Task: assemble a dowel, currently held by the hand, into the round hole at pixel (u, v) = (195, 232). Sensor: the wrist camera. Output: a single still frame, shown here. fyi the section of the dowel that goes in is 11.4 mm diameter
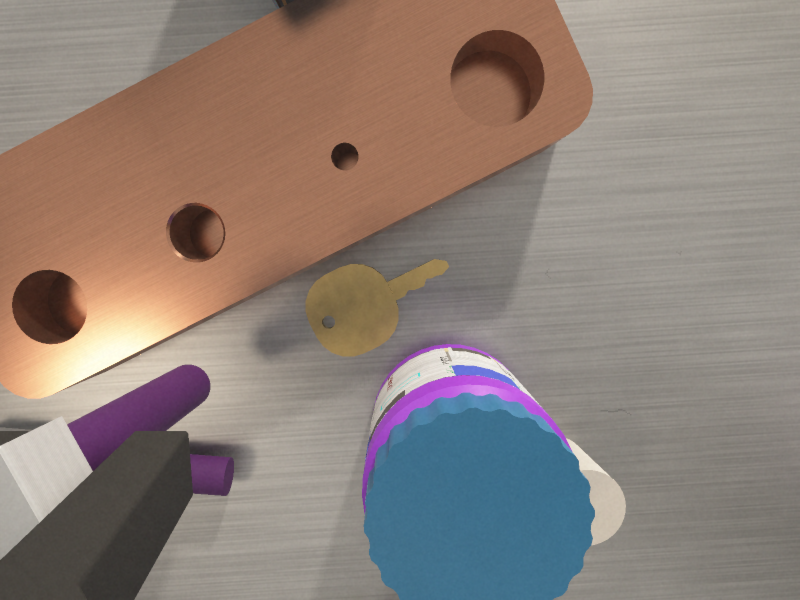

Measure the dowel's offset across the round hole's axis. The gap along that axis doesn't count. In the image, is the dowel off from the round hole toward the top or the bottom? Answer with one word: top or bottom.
bottom
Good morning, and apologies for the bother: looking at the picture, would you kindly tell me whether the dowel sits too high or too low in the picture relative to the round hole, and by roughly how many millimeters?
Too low, by 37.2 mm
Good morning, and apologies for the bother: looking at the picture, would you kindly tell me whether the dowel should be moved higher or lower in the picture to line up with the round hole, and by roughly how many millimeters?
Higher, by 37.2 mm
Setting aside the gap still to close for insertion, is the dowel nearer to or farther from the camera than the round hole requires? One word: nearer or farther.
farther
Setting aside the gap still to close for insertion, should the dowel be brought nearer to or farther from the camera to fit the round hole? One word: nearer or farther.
nearer
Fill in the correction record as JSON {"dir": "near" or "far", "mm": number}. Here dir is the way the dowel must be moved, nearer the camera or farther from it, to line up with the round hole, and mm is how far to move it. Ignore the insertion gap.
{"dir": "near", "mm": 14.1}
